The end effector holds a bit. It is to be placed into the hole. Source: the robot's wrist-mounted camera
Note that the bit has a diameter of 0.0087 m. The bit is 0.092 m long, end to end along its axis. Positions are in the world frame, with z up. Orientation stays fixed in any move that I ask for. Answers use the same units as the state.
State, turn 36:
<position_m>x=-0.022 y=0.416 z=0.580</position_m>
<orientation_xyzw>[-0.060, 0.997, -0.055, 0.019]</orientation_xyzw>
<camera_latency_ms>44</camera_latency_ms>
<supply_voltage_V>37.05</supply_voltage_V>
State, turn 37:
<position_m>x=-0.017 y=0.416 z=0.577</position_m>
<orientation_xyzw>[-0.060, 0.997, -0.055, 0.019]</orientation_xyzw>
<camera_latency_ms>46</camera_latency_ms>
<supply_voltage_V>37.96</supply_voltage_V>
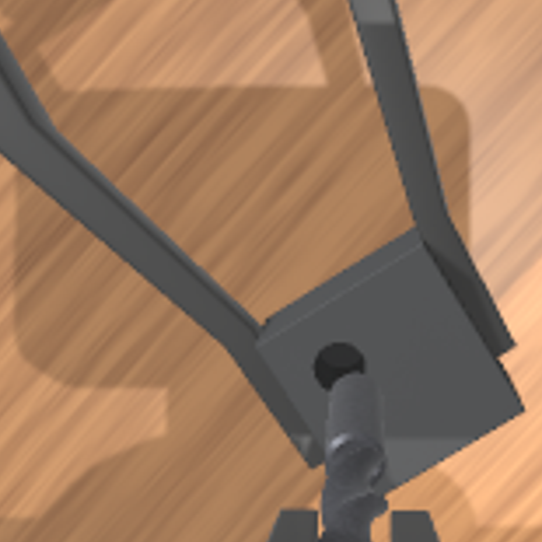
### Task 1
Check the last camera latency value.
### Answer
46 ms

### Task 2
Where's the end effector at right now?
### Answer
x=-0.017 y=0.416 z=0.577

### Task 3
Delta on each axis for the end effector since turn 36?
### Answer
x=0.005 y=0.000 z=-0.003

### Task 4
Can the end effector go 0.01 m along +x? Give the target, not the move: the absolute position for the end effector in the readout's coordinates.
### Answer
x=-0.007 y=0.416 z=0.577
